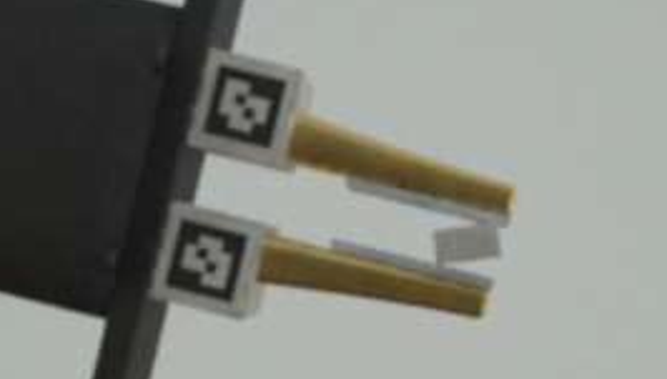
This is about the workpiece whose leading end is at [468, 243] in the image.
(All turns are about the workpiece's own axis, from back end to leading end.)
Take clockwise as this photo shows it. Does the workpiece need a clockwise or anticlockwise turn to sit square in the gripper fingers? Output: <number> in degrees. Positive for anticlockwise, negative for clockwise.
-22.0
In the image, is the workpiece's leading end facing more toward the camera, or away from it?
toward
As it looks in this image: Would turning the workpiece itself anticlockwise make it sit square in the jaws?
no
